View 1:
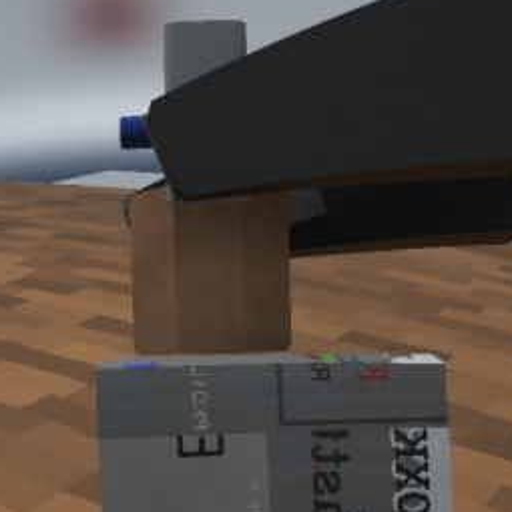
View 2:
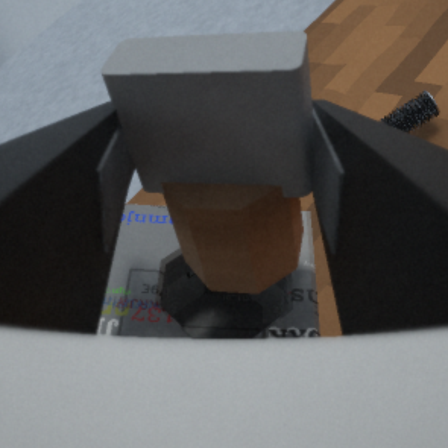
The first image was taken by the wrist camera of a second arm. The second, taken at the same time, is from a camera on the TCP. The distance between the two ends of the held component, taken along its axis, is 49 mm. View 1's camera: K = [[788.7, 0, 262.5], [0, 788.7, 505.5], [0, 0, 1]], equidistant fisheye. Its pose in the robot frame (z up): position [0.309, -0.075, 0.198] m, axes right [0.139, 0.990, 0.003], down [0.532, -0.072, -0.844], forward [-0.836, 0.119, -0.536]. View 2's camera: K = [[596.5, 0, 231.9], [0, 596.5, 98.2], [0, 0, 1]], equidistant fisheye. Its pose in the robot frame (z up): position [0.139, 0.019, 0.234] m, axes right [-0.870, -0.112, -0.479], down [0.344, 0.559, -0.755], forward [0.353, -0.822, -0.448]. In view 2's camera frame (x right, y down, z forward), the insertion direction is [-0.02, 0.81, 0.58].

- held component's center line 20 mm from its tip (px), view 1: [210, 228]

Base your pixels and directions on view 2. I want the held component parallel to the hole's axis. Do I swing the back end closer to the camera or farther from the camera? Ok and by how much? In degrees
0.7° closer
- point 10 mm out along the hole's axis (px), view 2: [225, 255]
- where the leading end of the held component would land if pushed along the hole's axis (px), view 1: [214, 386]
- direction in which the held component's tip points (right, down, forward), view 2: [0.16, 0.81, 0.56]
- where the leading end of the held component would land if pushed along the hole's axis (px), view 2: [244, 265]
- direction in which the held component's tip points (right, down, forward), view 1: [0.02, 0.98, 0.22]
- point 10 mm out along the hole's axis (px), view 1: [250, 319]

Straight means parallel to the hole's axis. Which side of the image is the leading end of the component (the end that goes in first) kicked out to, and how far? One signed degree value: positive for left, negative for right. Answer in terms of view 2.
-10.0°
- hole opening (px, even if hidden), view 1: [253, 382]

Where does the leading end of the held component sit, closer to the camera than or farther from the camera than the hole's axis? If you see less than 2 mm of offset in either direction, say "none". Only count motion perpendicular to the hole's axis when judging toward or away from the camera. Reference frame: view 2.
farther

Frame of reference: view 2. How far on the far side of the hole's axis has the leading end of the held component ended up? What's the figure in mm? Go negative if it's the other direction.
5.4
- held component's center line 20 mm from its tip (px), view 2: [230, 182]
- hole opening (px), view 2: [224, 284]
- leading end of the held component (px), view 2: [245, 249]
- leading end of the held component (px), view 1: [213, 351]

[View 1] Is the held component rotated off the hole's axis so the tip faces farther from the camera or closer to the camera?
farther

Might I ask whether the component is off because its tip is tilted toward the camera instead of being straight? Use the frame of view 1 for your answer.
No
